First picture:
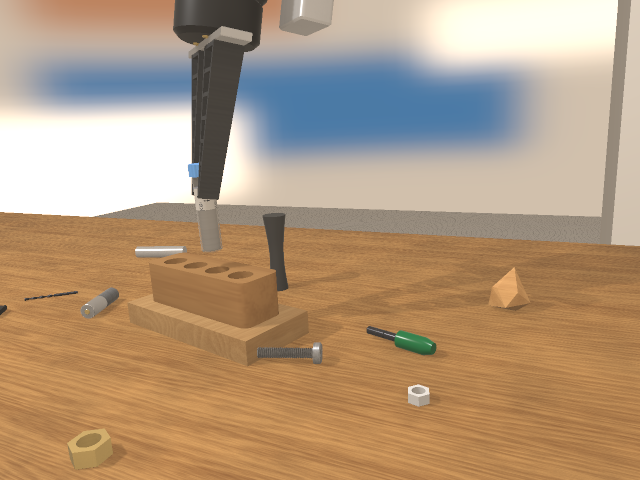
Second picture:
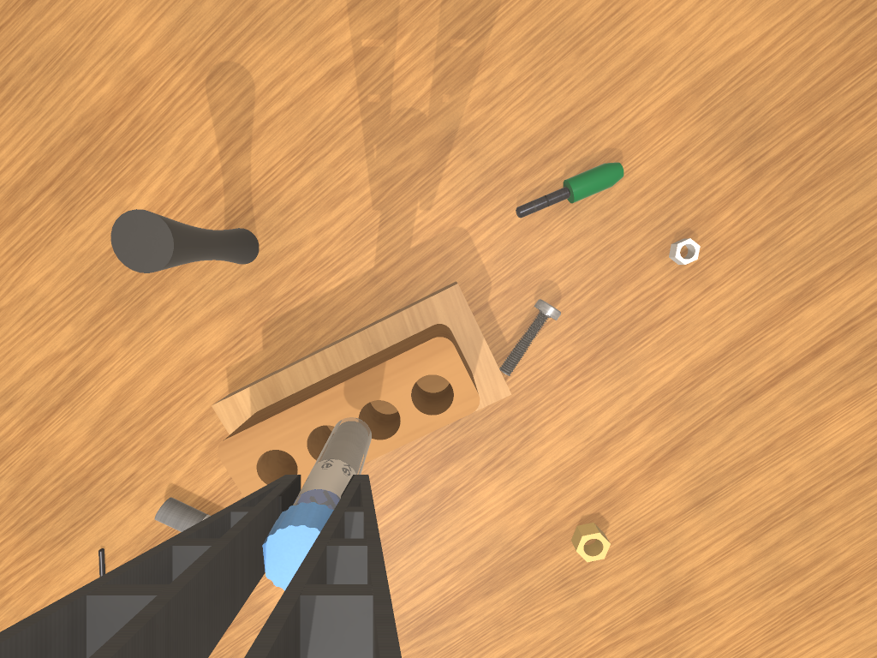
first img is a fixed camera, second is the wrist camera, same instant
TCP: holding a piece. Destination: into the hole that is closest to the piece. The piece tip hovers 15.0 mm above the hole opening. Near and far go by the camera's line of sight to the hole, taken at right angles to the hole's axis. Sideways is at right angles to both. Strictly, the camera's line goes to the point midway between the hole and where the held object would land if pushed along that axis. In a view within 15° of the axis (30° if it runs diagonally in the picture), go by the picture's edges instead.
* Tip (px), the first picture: x=212, y=250
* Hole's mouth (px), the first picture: x=217, y=269
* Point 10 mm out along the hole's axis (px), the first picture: x=216, y=258
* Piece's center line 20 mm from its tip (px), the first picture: x=209, y=226
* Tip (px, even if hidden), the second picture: x=352, y=434
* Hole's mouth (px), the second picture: x=379, y=420
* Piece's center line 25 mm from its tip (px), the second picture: x=339, y=465
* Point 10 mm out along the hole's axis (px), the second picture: x=376, y=429
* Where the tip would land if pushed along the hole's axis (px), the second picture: x=358, y=421
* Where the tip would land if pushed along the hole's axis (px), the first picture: x=213, y=267

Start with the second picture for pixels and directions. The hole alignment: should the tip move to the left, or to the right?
Right

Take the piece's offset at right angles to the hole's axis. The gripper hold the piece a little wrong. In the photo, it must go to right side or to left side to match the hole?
Right side

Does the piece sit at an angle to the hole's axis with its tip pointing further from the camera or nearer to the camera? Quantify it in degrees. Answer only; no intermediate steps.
1.3 deg nearer

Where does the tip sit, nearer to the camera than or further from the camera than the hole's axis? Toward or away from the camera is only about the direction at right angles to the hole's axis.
Further

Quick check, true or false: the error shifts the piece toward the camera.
False

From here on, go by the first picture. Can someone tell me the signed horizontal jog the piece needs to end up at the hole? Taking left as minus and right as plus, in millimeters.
+2.4 mm

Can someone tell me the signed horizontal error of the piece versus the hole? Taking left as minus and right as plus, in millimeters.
-2.4 mm
